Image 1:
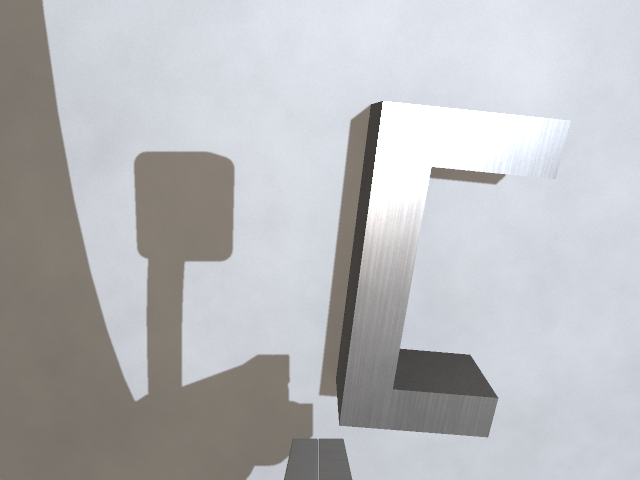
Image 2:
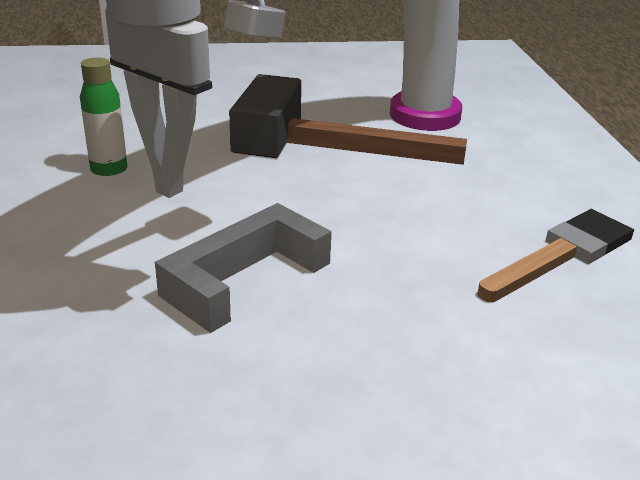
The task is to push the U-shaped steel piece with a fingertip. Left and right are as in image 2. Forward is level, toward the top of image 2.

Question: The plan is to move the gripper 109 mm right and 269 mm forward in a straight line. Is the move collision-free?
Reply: Yes.
